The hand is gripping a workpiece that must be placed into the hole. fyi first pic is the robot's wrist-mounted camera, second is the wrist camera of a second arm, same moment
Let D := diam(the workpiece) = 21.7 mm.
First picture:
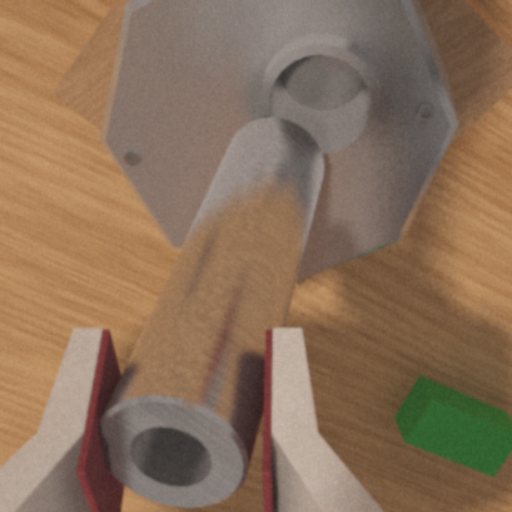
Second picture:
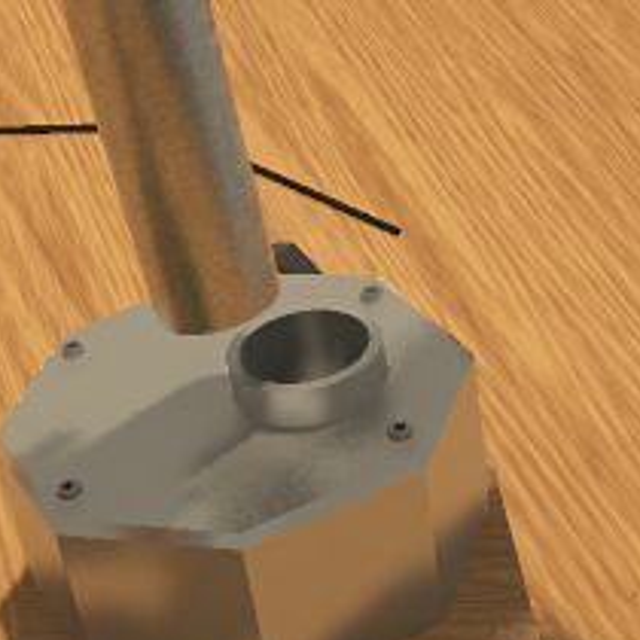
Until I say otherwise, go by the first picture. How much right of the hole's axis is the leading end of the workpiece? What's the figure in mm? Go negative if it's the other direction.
-7.8
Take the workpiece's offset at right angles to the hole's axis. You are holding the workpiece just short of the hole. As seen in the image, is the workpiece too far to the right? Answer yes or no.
No
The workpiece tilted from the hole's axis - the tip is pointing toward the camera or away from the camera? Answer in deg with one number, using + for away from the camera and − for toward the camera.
-1
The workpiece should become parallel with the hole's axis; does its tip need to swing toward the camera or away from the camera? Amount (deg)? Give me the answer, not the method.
away, 1 deg
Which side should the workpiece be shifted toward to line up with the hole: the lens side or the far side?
the lens side
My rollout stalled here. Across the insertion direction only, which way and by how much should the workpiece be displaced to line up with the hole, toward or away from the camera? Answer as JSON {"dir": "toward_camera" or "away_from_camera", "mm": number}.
{"dir": "toward_camera", "mm": 10.3}
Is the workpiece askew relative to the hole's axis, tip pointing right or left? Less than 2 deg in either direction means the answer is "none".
right
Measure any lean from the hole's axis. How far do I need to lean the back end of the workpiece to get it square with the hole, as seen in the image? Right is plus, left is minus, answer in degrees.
4°
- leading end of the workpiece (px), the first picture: [275, 165]
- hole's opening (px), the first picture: [319, 106]
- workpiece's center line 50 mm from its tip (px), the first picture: [229, 292]
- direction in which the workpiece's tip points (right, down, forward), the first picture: [0.15, -0.64, 0.76]
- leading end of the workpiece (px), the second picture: [217, 300]
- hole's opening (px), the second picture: [303, 345]
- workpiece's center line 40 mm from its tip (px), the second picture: [154, 69]
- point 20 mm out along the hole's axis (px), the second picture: [285, 240]
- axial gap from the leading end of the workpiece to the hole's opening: 11.0 mm
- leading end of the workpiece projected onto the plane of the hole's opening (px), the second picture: [229, 356]
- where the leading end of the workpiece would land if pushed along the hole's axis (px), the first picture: [279, 144]
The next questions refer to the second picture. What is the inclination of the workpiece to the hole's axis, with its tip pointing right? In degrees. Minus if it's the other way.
4
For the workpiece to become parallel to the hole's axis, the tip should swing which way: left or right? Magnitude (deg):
left, 4 deg
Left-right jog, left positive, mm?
-12.8 mm
